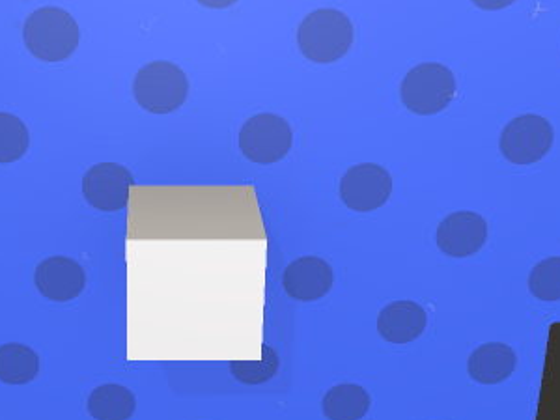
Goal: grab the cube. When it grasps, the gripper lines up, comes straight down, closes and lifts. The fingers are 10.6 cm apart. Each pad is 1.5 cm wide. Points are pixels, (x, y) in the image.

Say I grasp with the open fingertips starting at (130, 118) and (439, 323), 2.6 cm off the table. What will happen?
A finger catches its edge, and pushes it aside.
